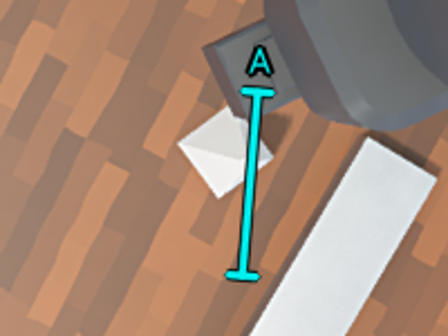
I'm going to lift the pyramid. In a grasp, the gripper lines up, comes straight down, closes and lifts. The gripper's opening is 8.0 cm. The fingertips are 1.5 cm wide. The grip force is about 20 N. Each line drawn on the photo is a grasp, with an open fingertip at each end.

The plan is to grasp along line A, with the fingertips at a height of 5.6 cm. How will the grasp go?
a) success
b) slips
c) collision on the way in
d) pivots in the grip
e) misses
a
